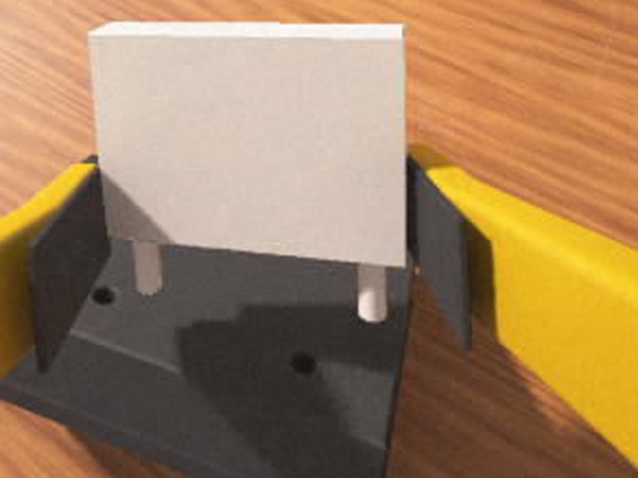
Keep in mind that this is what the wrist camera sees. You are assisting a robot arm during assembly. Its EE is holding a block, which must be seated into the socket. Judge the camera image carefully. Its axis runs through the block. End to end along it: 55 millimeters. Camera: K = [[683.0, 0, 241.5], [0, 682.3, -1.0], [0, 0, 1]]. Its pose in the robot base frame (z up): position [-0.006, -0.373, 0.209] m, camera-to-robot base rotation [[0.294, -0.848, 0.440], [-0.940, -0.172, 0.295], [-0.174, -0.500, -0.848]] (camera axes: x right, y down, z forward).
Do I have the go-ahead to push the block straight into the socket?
No. Tilt the block's rear end 8.4° right and 5.5° towards the camera, pivoting on its leading end. Turn it 3.6° clockwise, as seen from its rear end. Shift the block 10.9 mm left and 6.2 mm away from the camera. Then push it straight in.

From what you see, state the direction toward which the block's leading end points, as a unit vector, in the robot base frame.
[-0.75, -0.17, -0.64]

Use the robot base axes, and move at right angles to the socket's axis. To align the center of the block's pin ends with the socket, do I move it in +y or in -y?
+y

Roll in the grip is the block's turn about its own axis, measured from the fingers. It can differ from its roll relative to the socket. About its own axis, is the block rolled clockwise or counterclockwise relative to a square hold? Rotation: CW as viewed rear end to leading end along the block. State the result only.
clockwise

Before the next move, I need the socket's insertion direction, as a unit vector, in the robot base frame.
[-0.73, 0.00, -0.68]
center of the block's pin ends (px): x=255, y=301
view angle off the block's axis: 57.0°
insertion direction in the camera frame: [-0.10, 0.96, 0.26]
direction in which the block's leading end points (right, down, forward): [0.05, 0.99, 0.16]
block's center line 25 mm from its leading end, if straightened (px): x=269, y=189
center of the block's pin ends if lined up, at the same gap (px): x=204, y=275
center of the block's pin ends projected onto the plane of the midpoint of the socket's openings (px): x=249, y=355
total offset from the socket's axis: 12.5 mm
